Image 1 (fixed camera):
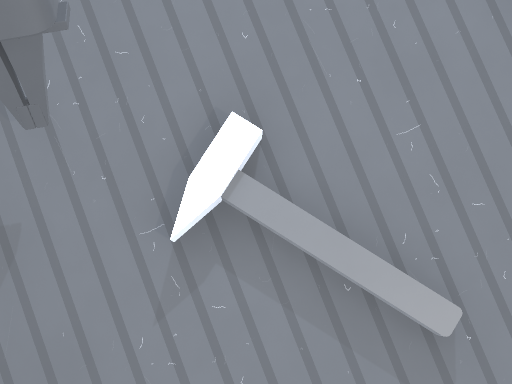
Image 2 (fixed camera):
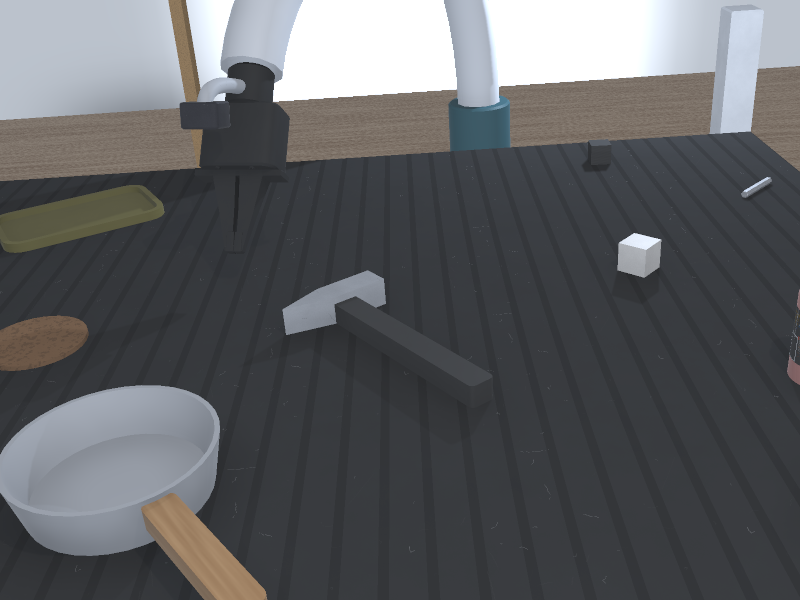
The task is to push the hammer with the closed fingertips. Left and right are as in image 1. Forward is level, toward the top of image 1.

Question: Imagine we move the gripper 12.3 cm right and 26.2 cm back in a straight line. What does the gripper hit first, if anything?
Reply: The pan
